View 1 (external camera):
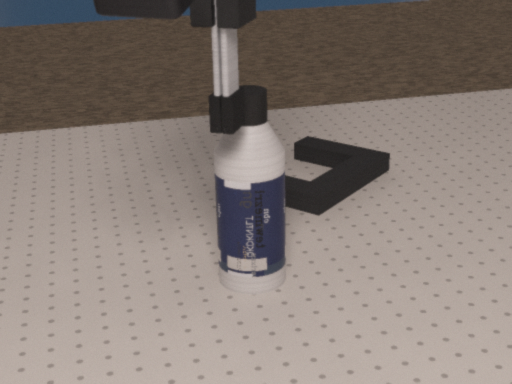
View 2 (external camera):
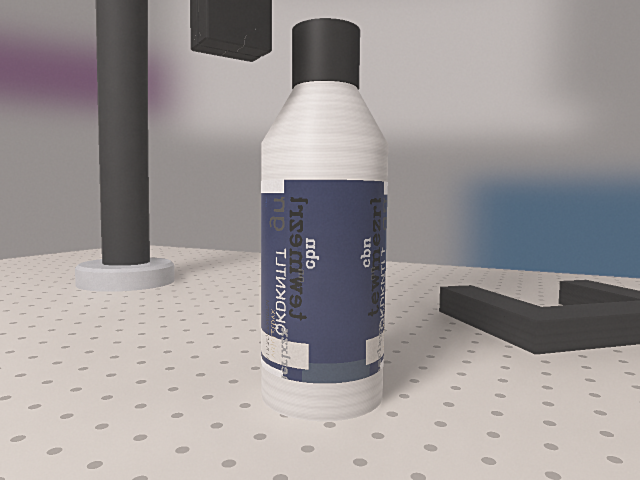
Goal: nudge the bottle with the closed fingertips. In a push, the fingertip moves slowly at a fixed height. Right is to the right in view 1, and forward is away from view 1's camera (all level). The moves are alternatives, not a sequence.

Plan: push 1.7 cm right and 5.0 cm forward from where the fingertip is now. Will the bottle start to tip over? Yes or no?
Yes

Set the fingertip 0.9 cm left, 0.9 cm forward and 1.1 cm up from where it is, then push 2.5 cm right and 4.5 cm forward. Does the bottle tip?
Yes.

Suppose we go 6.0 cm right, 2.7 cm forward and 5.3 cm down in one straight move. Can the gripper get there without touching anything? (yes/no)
no
